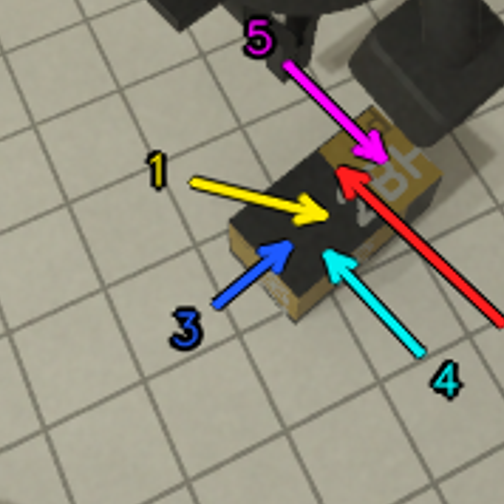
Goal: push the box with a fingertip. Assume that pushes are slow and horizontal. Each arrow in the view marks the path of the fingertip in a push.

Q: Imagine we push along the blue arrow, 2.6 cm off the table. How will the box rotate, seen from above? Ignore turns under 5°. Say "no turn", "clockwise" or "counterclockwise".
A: no turn
